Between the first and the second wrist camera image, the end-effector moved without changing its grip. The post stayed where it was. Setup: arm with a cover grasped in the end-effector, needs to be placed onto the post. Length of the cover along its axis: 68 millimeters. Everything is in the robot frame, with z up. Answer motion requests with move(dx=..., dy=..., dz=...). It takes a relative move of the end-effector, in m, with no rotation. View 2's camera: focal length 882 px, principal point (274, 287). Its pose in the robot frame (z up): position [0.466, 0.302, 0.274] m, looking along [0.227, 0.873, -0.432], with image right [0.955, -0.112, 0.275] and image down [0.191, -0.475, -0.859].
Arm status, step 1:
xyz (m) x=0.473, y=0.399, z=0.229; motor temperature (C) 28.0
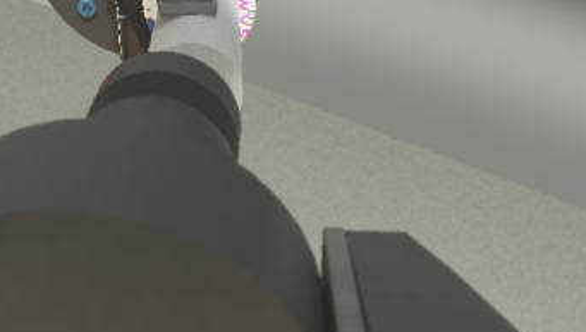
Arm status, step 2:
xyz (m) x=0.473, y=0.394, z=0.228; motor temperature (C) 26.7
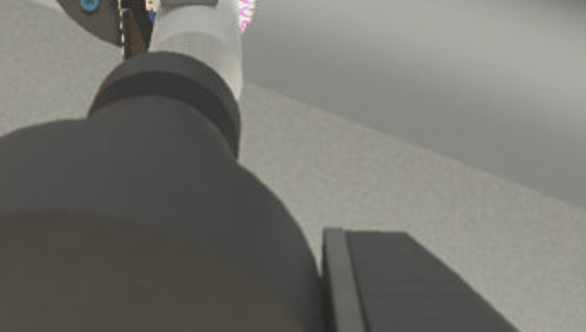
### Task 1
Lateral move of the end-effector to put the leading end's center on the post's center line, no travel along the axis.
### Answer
move(dx=0.003, dy=0.000, dz=0.001)
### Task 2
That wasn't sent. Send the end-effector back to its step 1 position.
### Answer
move(dx=0.000, dy=0.005, dz=0.001)
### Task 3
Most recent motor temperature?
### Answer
26.7 C
